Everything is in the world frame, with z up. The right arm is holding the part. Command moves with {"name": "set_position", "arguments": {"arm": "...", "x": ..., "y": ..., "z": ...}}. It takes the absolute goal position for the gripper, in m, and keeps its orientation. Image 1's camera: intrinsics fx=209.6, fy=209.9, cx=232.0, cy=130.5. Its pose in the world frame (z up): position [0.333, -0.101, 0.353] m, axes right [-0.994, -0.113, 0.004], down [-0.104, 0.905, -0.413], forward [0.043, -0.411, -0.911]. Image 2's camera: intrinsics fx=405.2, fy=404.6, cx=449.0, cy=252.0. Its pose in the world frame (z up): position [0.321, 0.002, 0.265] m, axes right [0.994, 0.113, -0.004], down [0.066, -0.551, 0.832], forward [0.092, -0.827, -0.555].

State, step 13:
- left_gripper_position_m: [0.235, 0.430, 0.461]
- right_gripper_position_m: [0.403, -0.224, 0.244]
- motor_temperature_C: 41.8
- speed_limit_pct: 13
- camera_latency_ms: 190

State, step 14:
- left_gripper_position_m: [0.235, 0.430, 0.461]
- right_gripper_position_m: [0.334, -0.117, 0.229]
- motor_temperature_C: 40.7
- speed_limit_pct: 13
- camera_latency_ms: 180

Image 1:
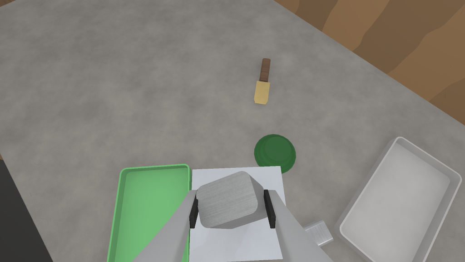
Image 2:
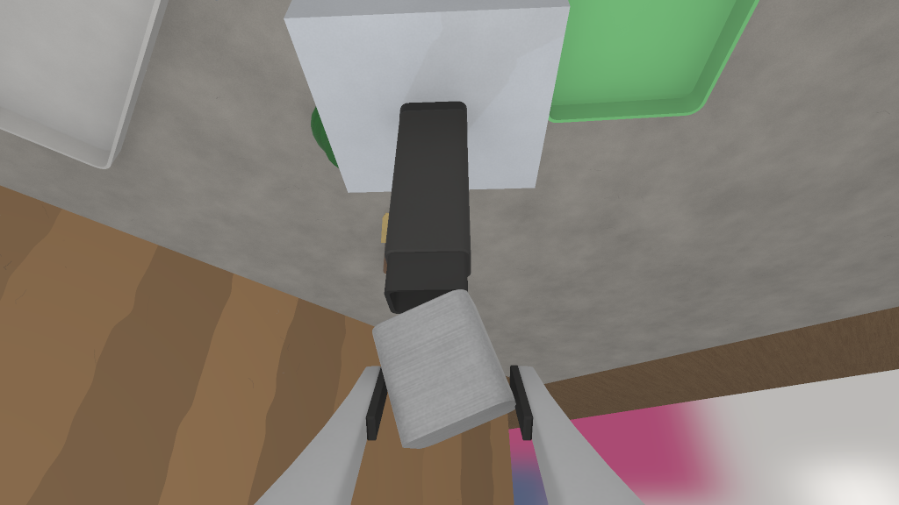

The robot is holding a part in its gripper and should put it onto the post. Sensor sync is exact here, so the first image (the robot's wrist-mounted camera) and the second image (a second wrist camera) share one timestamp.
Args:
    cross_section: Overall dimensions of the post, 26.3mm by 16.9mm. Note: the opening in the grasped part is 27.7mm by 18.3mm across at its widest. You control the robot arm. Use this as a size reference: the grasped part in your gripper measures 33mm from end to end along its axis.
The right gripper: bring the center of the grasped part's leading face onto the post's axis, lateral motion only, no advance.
{"name": "set_position", "arguments": {"arm": "right", "x": 0.335, "y": -0.121, "z": 0.229}}
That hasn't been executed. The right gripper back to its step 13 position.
{"name": "set_position", "arguments": {"arm": "right", "x": 0.403, "y": -0.224, "z": 0.244}}
